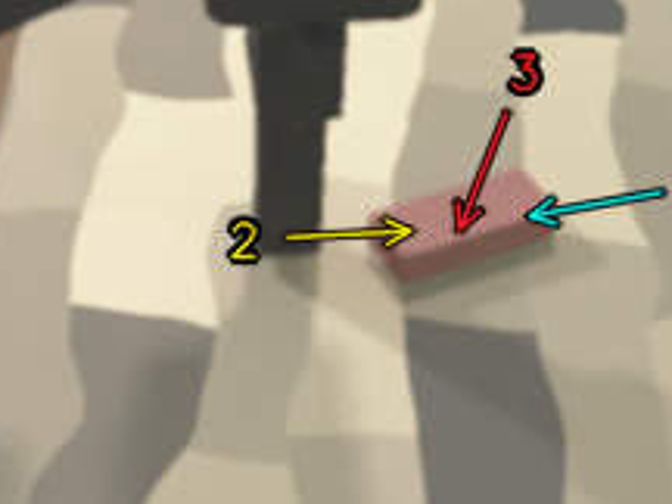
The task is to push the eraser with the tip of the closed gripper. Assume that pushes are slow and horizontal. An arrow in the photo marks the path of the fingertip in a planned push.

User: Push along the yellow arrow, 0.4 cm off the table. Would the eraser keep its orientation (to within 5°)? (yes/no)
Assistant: yes

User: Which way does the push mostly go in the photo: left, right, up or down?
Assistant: right

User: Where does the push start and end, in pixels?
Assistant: From [286, 237] to [410, 231]
